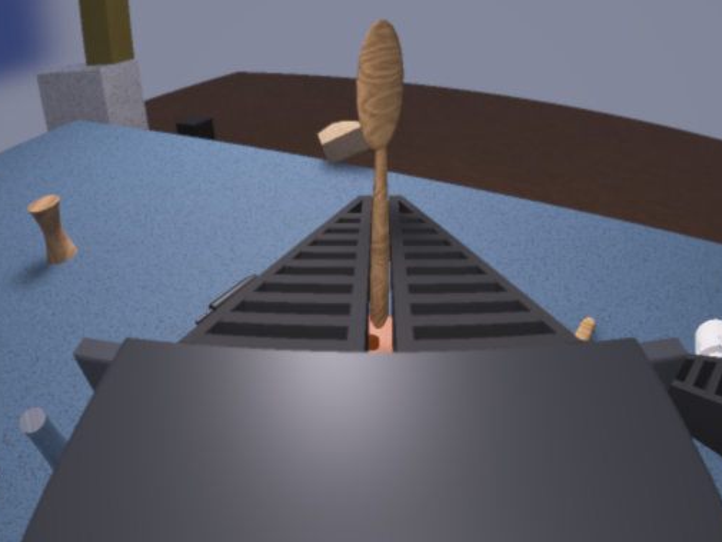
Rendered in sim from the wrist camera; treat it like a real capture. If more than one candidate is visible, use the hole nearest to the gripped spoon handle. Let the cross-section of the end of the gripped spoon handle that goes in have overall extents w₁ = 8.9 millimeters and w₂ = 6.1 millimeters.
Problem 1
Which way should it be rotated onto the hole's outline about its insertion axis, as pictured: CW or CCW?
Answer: CCW

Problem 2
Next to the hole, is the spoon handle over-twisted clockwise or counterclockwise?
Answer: clockwise

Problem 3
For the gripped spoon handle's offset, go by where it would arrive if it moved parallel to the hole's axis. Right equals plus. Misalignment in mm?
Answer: 3.6 mm

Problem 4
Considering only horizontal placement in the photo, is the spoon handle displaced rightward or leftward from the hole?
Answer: It's displaced rightward.

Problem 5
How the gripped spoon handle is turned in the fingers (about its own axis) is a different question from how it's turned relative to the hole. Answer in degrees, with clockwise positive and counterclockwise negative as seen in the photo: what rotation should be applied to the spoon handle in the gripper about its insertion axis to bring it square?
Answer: -30°

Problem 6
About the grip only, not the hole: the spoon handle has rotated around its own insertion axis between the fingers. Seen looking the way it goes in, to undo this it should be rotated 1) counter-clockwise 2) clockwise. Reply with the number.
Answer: 1

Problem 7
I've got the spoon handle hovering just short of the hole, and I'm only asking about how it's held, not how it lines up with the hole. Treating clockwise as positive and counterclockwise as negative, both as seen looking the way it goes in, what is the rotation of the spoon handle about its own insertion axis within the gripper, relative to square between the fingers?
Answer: 30°

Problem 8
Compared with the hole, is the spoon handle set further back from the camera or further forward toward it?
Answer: Further back
